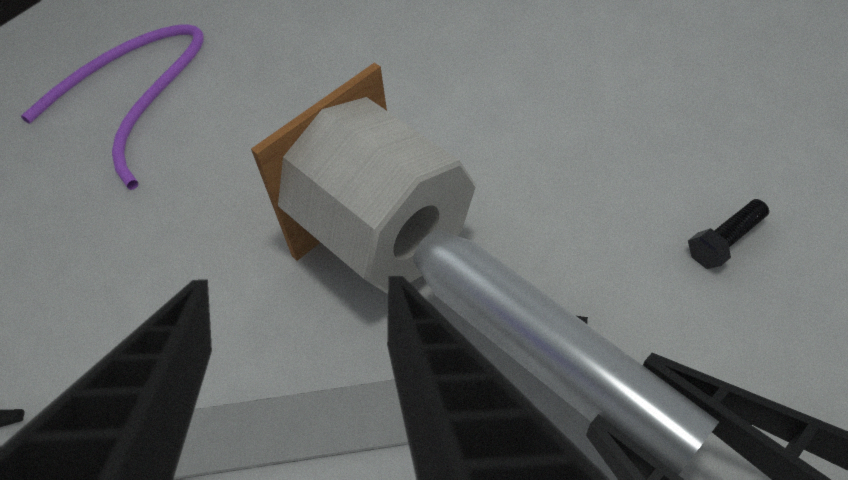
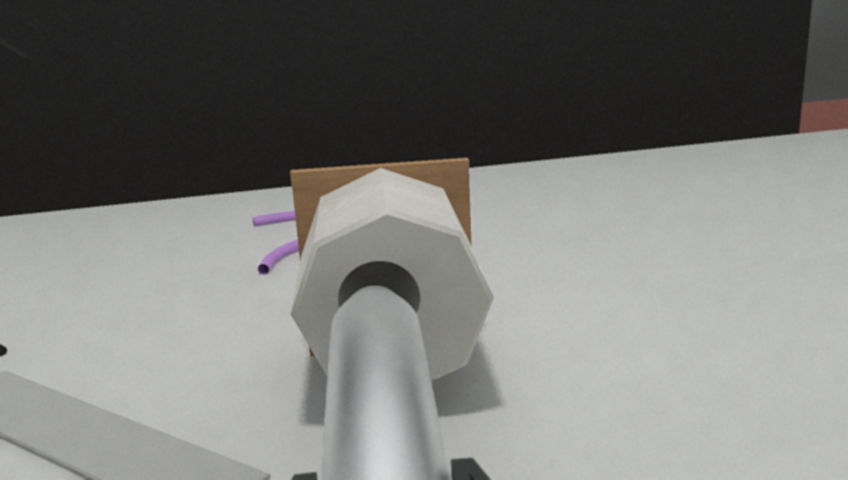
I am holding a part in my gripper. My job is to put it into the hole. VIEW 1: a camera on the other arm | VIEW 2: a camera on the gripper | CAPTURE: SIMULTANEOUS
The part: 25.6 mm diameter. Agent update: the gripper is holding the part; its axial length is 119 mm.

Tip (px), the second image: (374, 311)
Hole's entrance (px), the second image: (379, 299)
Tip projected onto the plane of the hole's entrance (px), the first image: (413, 236)
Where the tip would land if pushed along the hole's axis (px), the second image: (373, 301)
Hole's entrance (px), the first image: (416, 233)
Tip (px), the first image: (428, 247)
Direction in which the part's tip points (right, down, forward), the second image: [-0.09, -0.31, 0.95]
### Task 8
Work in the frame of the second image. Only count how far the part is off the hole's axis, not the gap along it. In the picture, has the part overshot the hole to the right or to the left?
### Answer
It has overshot to the left.
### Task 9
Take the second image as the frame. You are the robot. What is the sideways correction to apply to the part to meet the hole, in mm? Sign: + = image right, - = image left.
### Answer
+1.8 mm
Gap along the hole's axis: 8.1 mm
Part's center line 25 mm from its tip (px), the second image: (376, 348)
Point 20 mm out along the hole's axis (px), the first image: (453, 261)
